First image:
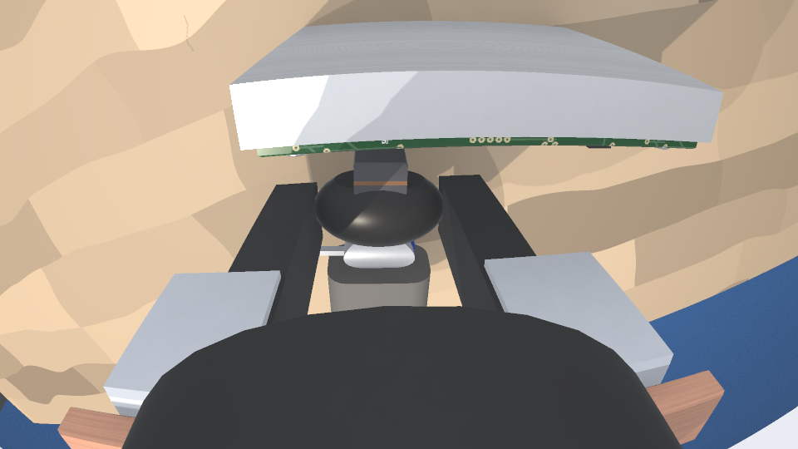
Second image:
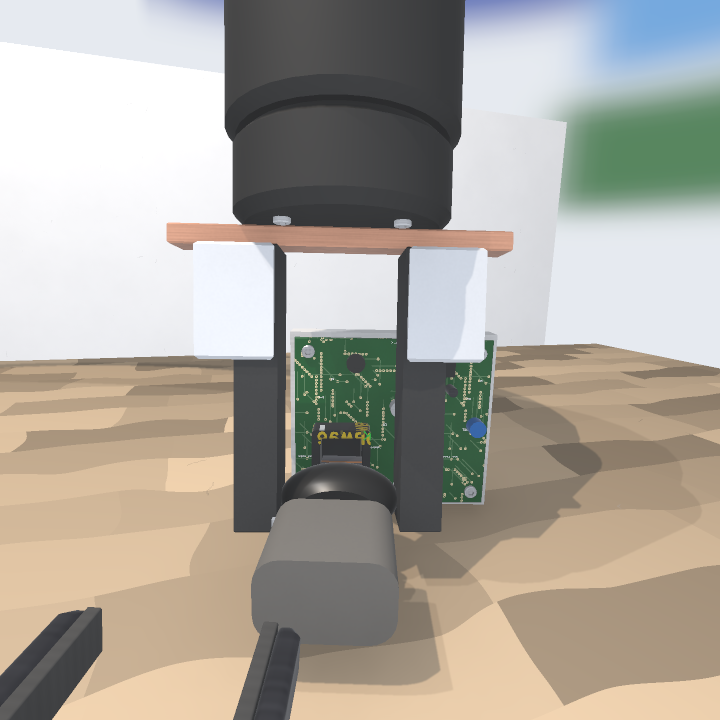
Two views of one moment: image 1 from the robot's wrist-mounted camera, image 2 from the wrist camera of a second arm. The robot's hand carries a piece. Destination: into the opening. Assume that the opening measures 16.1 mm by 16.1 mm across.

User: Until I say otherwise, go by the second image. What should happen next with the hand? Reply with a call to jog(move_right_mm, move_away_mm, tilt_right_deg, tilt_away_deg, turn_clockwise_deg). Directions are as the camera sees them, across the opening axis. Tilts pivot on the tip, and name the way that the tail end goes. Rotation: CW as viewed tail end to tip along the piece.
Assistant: jog(-0.7, -0.9, 3, 0, 0)

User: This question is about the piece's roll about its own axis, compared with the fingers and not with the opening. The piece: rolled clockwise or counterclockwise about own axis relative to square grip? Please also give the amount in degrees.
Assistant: 0°
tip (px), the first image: (380, 152)
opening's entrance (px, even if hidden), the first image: (375, 114)
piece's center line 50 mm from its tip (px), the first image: (378, 288)
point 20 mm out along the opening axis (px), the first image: (378, 180)
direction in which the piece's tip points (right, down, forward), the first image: [0.04, -0.84, -0.54]
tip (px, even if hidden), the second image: (342, 473)
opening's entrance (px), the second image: (340, 458)
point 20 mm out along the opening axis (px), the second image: (340, 481)
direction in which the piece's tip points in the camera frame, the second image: [0.02, -0.19, 0.98]
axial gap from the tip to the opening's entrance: 12 mm
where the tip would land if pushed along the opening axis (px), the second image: (342, 460)
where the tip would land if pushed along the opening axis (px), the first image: (378, 113)

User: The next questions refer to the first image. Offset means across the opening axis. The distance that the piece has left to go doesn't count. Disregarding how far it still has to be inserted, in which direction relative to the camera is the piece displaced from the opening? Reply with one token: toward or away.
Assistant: away

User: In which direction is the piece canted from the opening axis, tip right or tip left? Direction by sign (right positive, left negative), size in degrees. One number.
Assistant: 3

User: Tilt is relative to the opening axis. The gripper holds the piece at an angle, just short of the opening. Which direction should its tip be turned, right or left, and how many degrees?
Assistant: Left, 3 degrees
